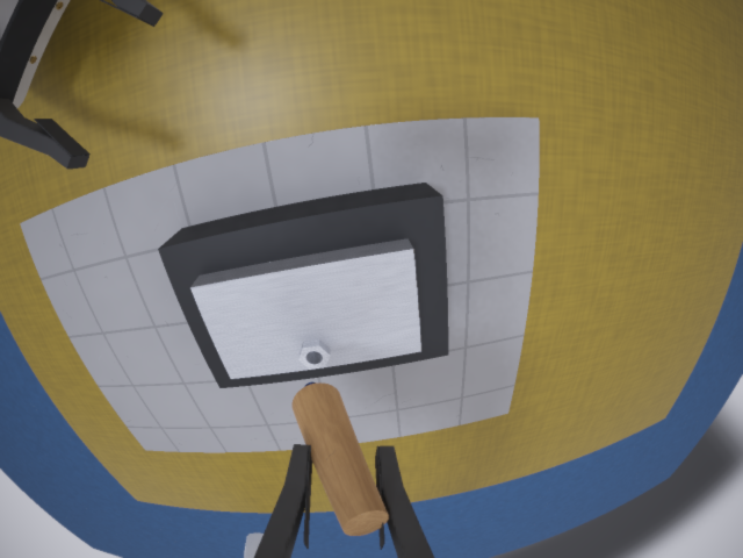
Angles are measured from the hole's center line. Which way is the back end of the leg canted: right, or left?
It's canted right.
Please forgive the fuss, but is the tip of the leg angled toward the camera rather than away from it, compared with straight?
No
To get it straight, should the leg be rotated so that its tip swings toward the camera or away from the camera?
Toward the camera
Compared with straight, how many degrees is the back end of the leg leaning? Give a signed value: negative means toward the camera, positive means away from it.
-9°
